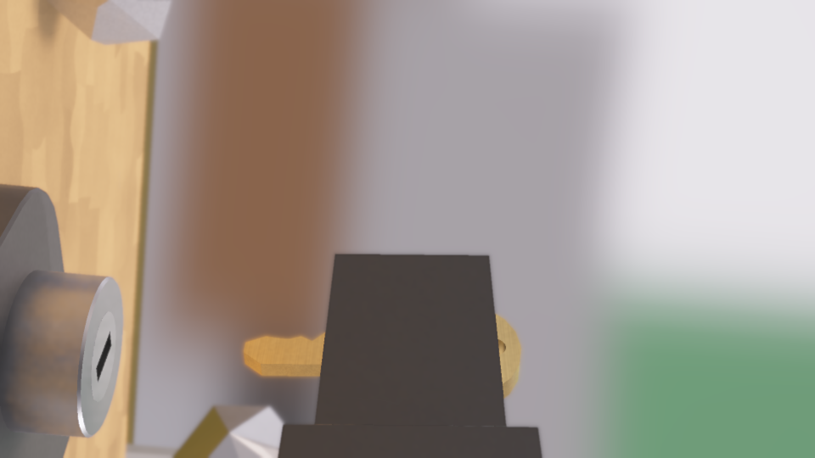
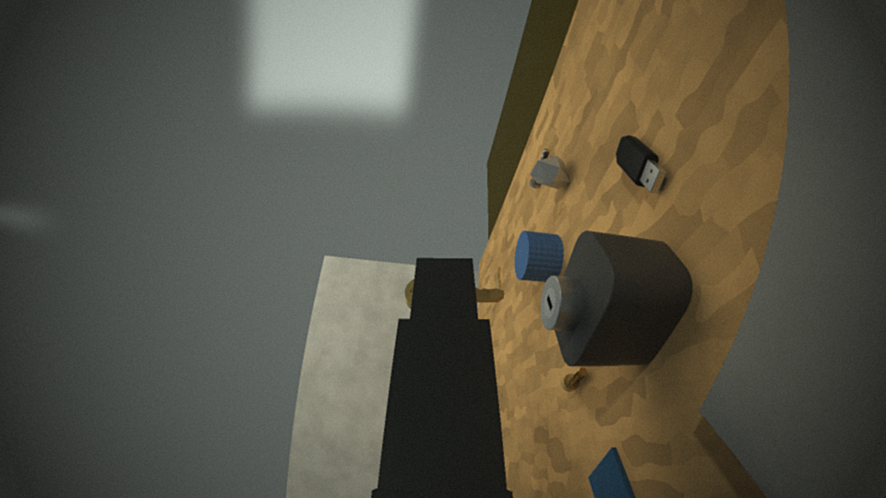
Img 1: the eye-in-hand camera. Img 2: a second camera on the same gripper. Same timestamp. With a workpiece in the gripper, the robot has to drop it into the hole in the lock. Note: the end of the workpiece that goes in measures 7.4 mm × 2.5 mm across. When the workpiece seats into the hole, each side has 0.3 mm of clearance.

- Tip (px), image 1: (244, 353)
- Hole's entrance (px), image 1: (103, 356)
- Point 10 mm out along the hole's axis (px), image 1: (171, 362)
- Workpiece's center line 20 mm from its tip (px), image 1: (375, 354)
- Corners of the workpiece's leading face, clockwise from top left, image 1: (245, 341), (246, 354), (244, 364), (243, 351)
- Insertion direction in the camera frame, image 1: [-0.99, -0.10, -0.06]
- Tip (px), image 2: (503, 294)
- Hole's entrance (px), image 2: (549, 302)
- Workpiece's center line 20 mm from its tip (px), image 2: (456, 294)
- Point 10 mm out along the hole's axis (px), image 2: (528, 301)
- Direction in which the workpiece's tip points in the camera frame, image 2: [1.00, 0.01, 0.00]
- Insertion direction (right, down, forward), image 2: [0.99, 0.10, 0.05]
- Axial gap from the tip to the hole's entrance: 20.4 mm
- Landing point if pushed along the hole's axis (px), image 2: (548, 297)
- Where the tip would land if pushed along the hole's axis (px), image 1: (109, 341)
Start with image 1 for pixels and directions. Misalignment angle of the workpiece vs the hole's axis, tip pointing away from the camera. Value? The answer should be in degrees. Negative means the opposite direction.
4.4
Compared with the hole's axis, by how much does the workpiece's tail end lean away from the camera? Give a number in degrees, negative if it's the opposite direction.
-4.4
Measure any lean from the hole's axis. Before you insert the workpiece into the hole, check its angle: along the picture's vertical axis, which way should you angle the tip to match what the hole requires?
Up
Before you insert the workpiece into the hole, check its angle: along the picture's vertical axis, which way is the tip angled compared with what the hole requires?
Down
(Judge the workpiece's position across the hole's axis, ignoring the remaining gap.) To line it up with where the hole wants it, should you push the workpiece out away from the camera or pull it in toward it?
Pull in
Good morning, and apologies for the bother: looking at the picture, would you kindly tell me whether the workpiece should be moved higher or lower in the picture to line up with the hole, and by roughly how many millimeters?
Lower, by 2.3 mm
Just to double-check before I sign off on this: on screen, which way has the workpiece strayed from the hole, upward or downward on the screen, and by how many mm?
Upward, 2.3 mm
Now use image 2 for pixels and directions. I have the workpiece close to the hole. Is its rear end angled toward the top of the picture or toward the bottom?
Bottom
